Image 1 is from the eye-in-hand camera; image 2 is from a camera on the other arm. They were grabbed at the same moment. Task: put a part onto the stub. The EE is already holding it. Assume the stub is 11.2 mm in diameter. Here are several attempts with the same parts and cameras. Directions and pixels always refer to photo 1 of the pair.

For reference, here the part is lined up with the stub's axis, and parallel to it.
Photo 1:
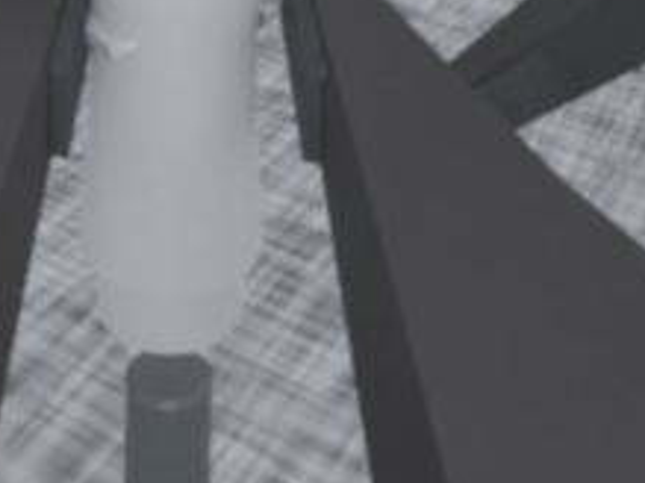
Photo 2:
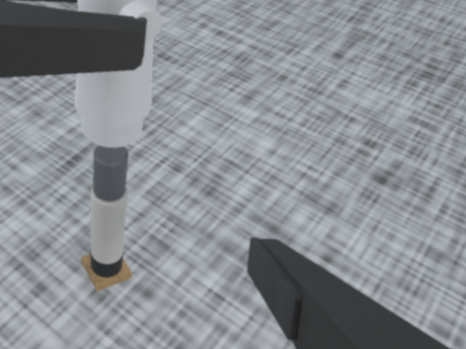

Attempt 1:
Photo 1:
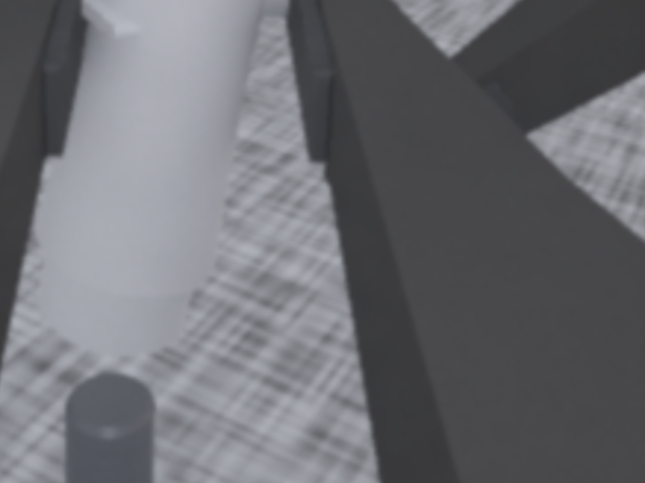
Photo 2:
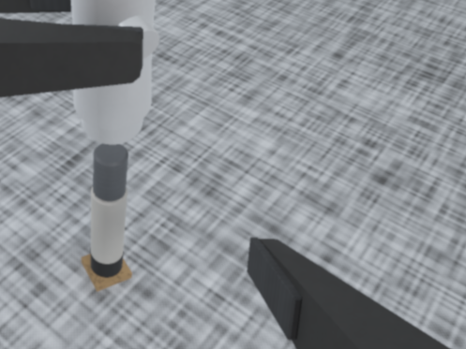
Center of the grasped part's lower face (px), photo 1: (111, 306)

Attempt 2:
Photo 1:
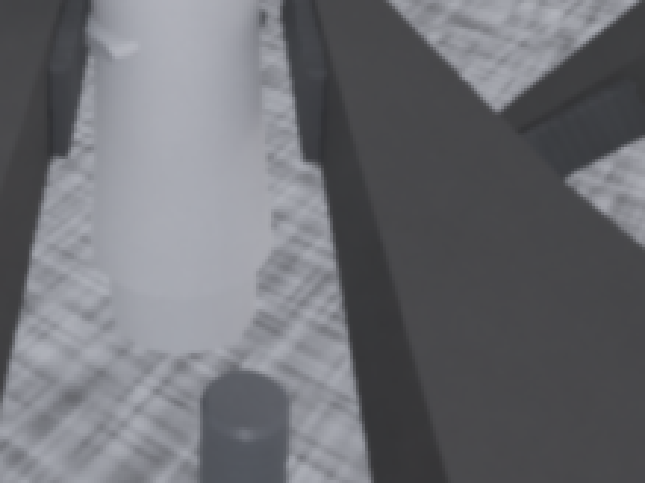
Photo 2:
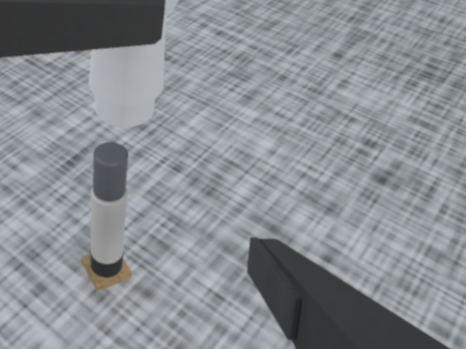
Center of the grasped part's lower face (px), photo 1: (183, 303)

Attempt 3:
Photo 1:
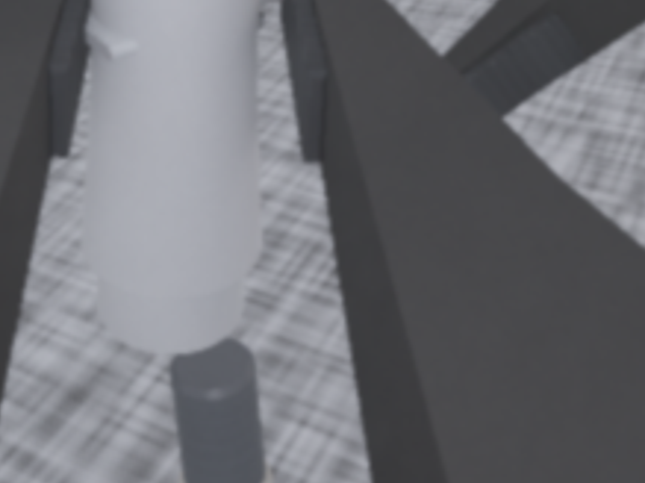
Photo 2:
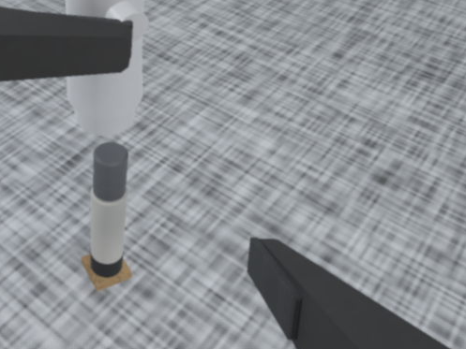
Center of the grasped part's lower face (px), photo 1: (170, 302)
